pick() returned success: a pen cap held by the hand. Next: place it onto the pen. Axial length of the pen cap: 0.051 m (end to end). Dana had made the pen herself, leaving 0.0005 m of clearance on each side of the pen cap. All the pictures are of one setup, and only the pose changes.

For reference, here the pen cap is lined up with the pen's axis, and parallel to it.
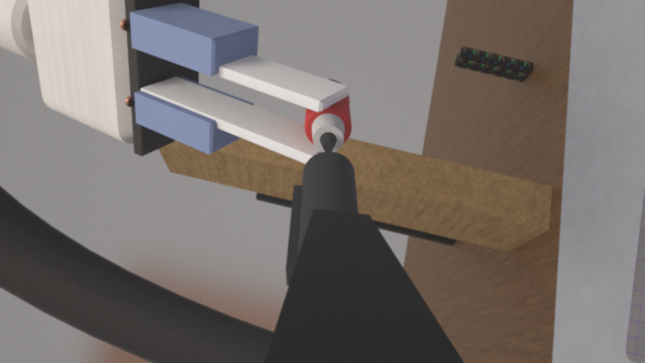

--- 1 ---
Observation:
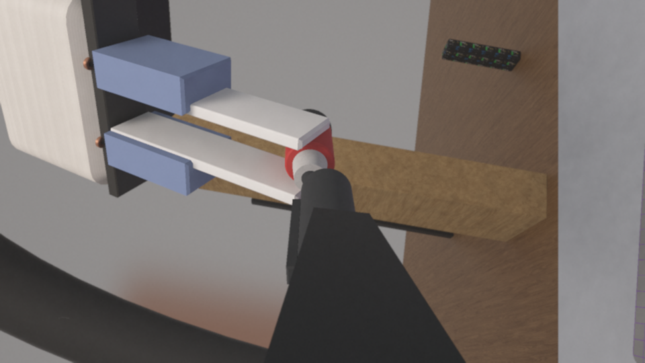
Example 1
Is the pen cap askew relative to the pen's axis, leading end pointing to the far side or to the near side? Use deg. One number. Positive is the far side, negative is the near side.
9
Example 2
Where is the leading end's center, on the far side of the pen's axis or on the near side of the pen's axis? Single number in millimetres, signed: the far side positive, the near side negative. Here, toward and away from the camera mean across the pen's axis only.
0.8

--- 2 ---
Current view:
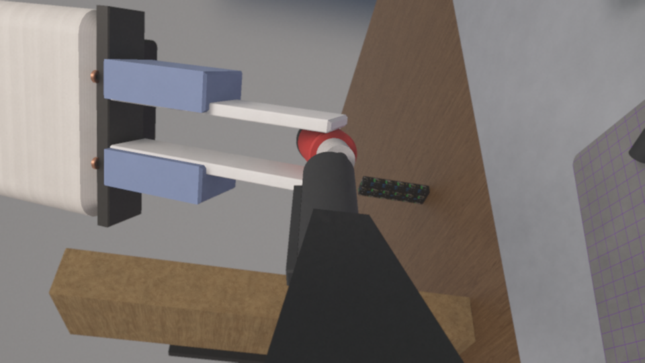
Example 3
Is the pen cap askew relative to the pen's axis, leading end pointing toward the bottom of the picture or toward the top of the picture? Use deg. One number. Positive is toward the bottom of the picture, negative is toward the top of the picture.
-16
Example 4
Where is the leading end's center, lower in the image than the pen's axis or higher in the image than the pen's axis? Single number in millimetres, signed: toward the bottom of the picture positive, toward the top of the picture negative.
1.7

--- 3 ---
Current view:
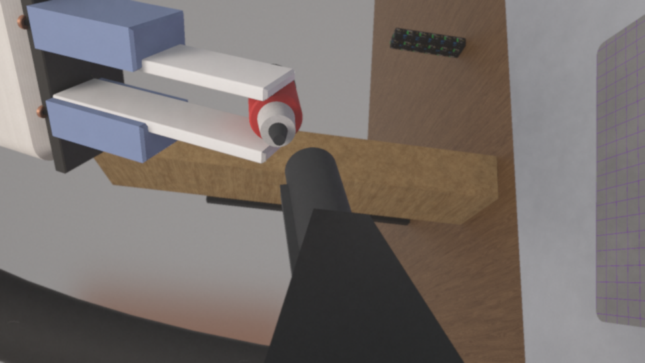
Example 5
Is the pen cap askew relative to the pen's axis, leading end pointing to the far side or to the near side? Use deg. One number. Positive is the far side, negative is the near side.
-2
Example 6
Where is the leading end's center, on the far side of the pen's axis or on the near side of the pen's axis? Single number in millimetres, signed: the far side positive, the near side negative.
11.9

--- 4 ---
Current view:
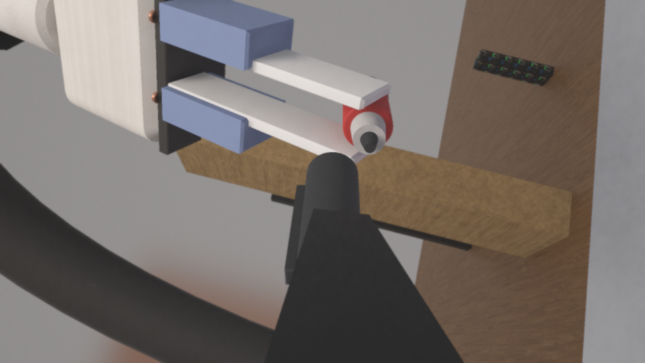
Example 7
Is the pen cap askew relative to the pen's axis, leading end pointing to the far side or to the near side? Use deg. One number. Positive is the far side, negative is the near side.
0
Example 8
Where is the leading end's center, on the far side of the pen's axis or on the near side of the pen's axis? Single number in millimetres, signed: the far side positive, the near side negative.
5.3
